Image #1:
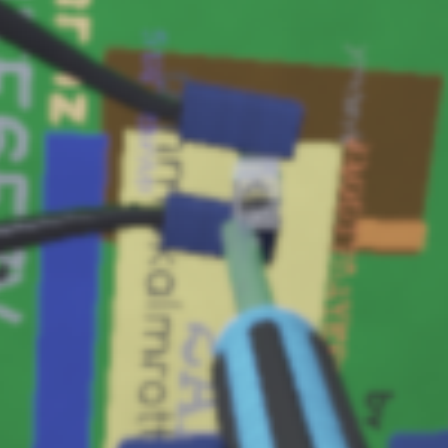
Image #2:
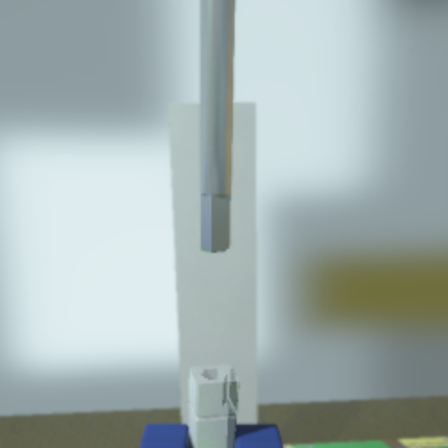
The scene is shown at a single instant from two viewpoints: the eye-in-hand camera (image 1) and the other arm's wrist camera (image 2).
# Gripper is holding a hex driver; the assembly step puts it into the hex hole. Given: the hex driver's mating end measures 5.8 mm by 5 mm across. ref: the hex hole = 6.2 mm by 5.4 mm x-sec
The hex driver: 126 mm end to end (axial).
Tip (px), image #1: [236, 233]
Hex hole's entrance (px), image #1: [256, 203]
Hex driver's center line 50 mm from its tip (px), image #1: [259, 321]
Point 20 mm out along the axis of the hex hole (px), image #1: [253, 229]
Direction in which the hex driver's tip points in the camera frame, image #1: [-0.11, -0.40, 0.91]
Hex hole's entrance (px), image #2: [214, 374]
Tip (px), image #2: [215, 250]
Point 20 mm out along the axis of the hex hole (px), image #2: [217, 284]
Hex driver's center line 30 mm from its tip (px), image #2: [216, 62]
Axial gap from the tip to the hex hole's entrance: 27.3 mm
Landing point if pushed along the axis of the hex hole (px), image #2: [210, 379]
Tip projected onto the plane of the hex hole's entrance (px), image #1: [242, 196]
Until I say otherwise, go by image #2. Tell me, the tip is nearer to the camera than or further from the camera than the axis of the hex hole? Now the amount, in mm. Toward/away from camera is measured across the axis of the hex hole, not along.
Nearer, 2.9 mm
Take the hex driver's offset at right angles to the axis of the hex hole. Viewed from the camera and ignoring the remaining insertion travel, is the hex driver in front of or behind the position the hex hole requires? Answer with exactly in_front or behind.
in_front
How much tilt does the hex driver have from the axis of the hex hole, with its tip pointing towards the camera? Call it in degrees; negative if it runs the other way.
+6
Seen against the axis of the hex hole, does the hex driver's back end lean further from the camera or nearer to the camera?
Further
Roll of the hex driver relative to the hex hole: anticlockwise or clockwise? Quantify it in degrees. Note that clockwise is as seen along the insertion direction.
Can't tell exactly from this view: somewhere between 18° clockwise and 11° anticlockwise. A closer look or another angle would help.
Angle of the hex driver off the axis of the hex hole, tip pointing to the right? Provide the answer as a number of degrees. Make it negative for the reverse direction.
+2
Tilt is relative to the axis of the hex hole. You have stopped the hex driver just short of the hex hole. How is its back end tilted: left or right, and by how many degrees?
Left, 2°
